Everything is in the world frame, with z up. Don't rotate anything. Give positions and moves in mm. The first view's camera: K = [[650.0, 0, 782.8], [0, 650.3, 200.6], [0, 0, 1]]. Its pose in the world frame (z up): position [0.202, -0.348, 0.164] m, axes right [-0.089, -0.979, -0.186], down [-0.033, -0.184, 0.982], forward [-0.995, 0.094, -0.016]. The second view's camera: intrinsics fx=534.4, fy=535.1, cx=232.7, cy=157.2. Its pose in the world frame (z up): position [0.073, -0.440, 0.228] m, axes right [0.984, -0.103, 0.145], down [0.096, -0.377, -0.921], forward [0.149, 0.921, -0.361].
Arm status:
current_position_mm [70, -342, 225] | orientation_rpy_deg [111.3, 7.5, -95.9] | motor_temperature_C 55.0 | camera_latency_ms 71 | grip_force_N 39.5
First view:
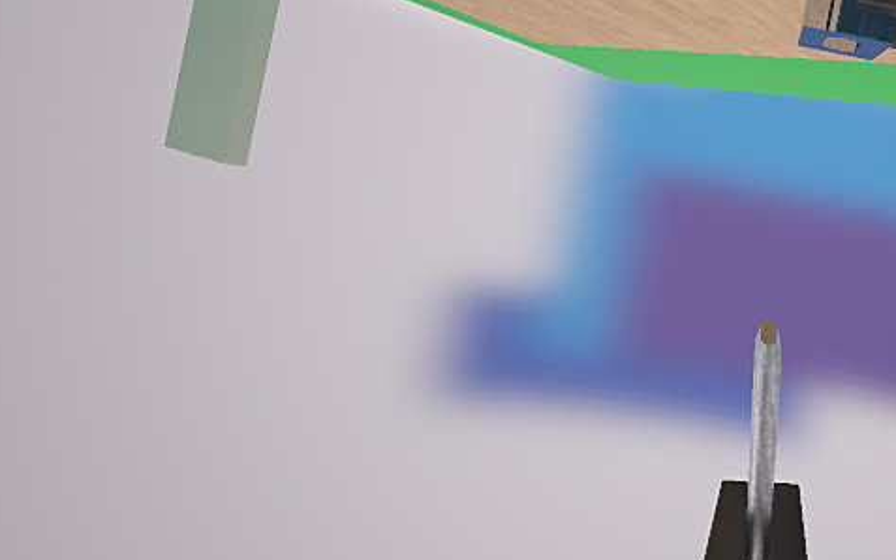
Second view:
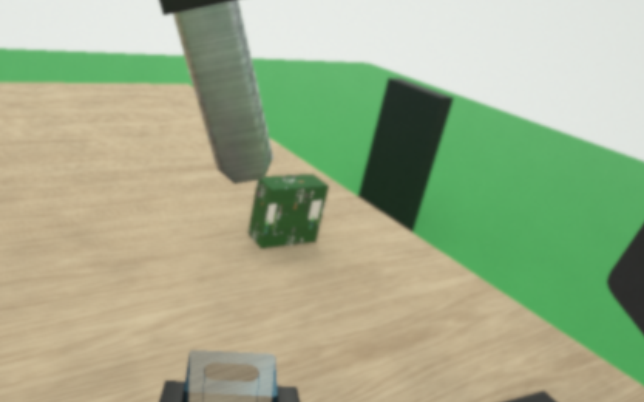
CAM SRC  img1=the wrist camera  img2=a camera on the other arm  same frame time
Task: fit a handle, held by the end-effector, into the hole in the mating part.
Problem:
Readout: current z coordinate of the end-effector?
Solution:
225
